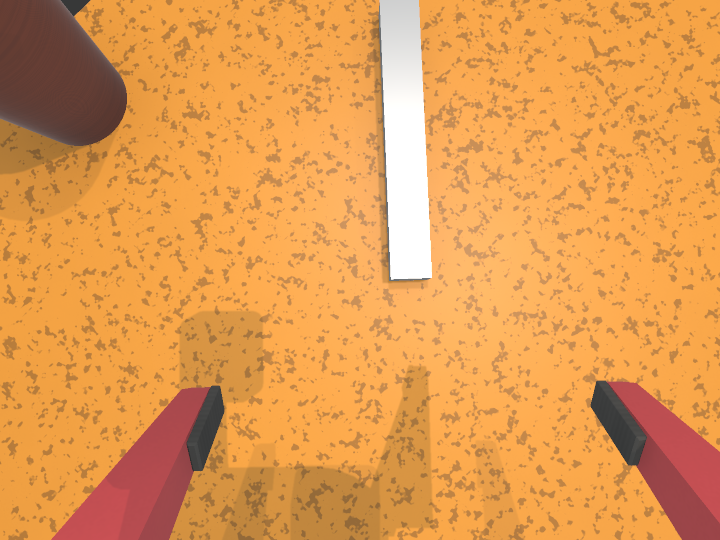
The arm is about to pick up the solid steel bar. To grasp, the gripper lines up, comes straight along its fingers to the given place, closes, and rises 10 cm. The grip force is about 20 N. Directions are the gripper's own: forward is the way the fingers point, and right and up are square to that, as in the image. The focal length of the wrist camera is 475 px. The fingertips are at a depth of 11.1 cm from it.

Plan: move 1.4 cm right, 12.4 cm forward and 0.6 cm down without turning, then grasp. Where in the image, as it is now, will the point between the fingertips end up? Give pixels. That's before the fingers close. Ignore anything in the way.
(413, 231)

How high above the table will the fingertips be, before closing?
2.0 cm

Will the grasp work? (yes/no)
no

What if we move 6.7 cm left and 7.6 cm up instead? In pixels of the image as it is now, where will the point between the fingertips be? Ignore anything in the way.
(15, 36)

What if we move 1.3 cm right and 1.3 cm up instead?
(468, 347)

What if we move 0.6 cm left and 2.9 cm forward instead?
(378, 328)

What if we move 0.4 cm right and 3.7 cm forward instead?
(410, 312)

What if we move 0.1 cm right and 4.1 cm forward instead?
(398, 307)

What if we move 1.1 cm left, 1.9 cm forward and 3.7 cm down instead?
(362, 451)

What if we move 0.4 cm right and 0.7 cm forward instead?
(419, 376)
